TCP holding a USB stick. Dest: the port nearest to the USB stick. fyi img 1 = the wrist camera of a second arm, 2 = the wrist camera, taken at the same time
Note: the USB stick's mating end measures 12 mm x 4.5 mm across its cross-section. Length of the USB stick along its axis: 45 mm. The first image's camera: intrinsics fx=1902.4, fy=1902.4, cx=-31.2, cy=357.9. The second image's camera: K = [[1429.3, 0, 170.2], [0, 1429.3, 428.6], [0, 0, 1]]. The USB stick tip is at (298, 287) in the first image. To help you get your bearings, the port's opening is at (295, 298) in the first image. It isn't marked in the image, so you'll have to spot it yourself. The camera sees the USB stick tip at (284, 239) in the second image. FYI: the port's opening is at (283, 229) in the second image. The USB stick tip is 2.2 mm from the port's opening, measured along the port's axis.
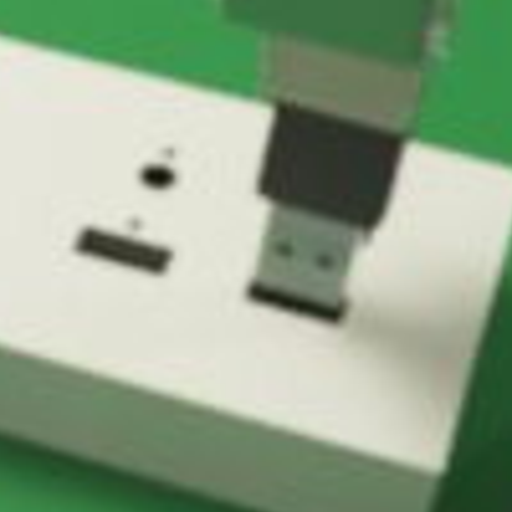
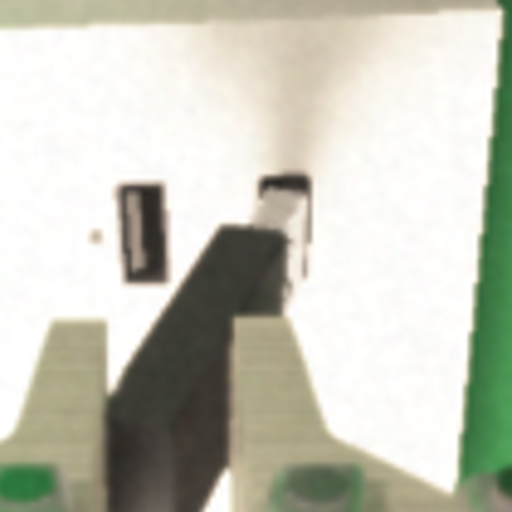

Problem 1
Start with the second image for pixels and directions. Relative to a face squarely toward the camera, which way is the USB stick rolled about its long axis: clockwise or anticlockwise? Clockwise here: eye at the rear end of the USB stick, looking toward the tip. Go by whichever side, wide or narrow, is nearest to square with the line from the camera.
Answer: Anticlockwise
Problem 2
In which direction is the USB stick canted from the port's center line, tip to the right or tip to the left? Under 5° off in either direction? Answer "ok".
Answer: Right
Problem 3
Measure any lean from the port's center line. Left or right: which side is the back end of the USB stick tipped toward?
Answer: Left
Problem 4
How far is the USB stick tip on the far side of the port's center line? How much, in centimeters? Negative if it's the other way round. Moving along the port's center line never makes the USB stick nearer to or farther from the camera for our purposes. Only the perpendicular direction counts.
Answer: 0.00
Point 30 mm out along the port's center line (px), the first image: (329, 128)
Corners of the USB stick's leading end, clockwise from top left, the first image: (258, 267), (346, 294), (339, 308), (250, 281)
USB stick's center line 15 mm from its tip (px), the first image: (325, 184)
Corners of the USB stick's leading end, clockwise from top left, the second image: (267, 186), (308, 193), (301, 290), (262, 283)
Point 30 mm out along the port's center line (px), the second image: (303, 389)
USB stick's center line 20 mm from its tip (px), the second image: (227, 335)
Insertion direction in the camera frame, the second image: [0.00, -0.61, 0.80]
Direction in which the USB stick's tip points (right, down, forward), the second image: [0.34, -0.57, 0.75]
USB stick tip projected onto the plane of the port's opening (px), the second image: (283, 229)
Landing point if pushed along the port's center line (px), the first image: (296, 298)
